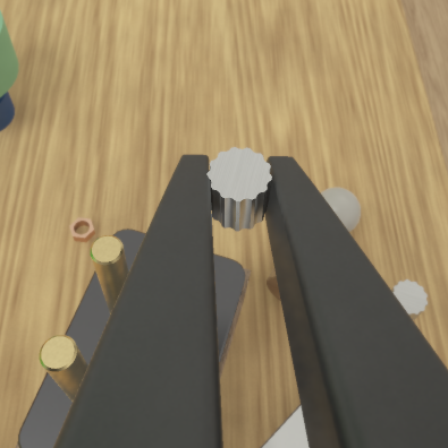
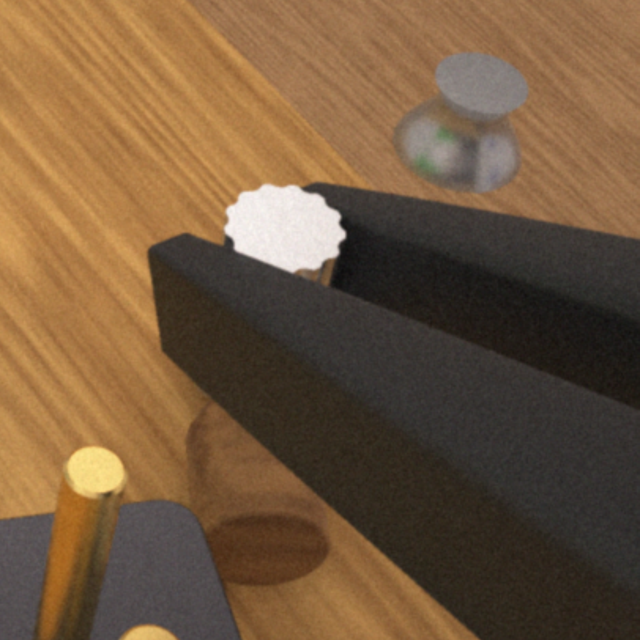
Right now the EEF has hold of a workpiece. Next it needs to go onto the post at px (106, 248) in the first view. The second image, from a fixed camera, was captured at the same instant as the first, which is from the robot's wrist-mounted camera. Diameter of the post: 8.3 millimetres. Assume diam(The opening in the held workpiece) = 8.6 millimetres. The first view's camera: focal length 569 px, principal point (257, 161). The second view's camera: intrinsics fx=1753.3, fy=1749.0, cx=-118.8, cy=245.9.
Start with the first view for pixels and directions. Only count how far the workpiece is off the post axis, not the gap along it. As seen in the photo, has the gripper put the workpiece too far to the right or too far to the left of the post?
It has put it too far to the right.
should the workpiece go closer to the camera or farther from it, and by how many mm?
closer to the camera, 7.8 mm
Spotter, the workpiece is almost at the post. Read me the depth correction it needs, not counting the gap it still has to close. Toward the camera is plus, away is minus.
+7.8 mm
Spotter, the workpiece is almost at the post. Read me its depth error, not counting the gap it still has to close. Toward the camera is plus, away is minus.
-7.8 mm
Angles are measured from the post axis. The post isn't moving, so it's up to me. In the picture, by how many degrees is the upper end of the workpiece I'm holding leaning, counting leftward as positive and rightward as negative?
3°
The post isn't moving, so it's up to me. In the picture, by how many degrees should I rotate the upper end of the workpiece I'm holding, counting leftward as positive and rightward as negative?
-3°
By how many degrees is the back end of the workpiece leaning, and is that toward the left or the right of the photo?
3°, toward the left.
